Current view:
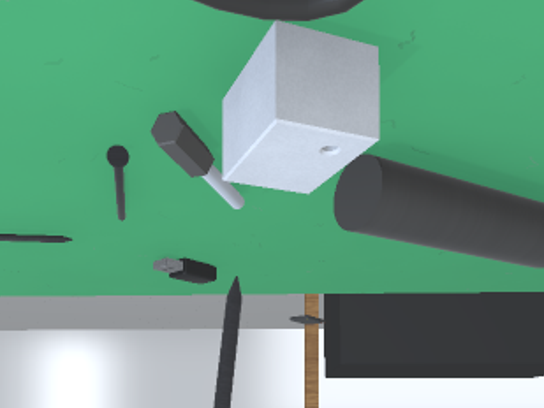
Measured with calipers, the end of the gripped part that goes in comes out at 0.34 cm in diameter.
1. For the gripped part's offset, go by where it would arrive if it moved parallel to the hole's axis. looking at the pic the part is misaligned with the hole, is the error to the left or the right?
to the left

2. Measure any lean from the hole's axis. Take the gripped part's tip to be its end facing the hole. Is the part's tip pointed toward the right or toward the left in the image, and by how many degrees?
Toward the right, 5°

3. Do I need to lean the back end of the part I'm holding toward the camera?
No.

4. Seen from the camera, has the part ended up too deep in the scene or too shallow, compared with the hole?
Too shallow

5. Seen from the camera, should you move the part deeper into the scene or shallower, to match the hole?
Deeper

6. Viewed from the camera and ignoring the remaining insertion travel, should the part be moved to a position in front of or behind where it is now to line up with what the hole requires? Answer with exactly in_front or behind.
behind
